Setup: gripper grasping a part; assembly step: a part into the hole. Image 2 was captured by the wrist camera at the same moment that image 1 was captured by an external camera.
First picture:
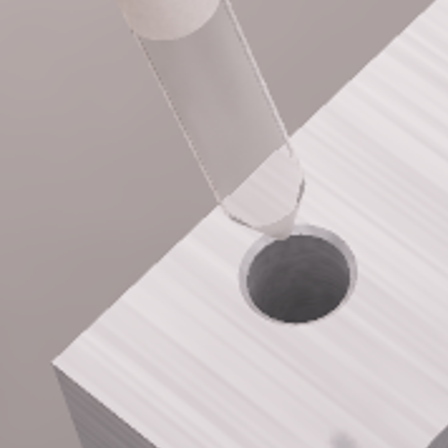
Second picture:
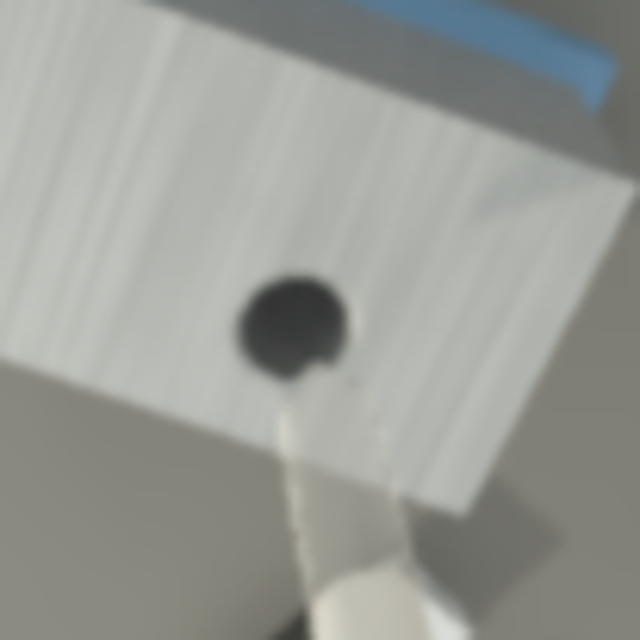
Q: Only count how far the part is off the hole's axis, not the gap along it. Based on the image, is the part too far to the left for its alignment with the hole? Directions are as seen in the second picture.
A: No
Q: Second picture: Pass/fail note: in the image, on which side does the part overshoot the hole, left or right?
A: Right
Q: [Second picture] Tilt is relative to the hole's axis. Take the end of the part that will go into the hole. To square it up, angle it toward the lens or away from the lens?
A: Away from the lens
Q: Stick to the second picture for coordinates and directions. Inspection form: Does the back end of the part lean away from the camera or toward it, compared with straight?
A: The back end leans 9° away from the camera.
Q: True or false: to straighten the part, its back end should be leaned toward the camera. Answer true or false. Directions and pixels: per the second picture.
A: true
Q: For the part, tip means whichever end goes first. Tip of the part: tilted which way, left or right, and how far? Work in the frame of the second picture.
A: 2° to the left
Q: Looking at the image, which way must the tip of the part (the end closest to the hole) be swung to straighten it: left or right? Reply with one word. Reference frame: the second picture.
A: right
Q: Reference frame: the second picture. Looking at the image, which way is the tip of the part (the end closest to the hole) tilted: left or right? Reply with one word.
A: left
